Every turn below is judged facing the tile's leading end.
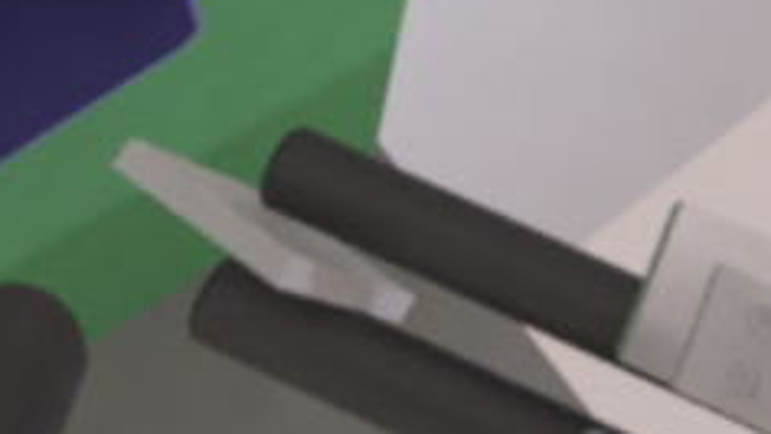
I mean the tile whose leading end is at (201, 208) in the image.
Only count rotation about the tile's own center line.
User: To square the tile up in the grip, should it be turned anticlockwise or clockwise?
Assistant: Anticlockwise
